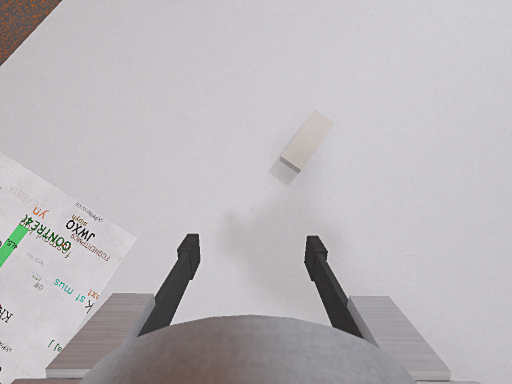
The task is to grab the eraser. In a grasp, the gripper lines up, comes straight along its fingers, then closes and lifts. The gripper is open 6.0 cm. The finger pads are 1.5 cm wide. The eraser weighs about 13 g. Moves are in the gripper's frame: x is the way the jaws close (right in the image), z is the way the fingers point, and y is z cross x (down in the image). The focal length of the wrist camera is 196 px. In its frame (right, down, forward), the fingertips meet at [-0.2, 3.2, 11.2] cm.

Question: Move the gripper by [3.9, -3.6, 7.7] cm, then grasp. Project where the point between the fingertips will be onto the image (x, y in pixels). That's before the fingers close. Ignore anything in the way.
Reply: [297, 166]

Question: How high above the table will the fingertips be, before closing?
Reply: 1.6 cm

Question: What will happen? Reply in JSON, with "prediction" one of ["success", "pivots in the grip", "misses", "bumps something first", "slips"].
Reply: {"prediction": "misses"}
